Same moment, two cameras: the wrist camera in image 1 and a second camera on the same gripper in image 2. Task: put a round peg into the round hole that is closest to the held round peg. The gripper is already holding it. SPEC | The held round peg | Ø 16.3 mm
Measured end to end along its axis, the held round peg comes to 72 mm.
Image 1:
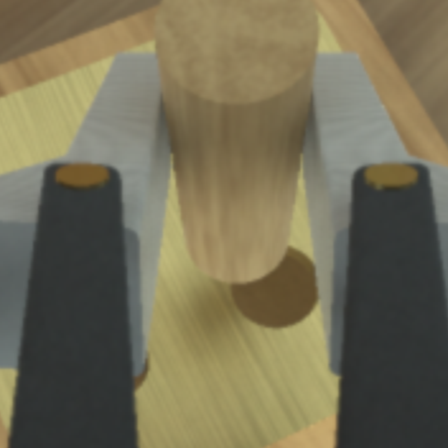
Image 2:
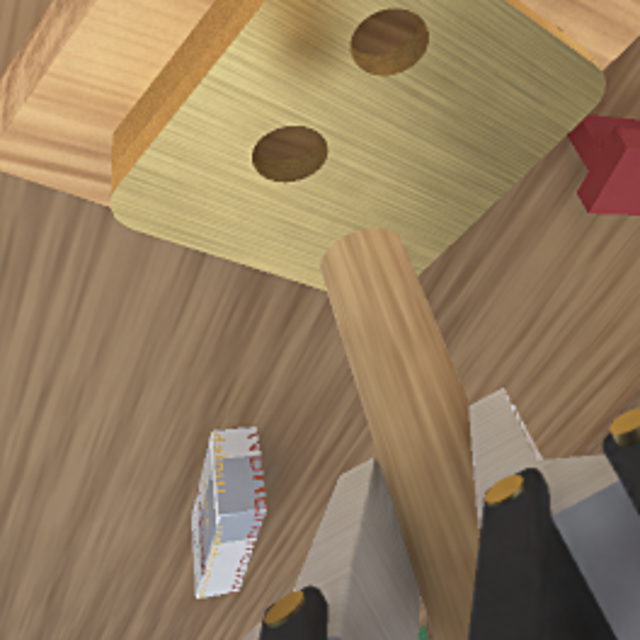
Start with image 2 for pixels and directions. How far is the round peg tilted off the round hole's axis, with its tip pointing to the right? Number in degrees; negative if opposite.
-4
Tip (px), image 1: (236, 234)
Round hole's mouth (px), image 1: (276, 285)
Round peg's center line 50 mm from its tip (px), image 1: (236, 114)
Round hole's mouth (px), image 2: (290, 154)
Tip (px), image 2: (362, 258)
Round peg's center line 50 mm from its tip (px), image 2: (455, 514)
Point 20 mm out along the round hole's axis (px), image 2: (304, 220)
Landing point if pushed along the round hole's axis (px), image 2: (330, 141)
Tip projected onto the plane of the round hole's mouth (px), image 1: (226, 276)
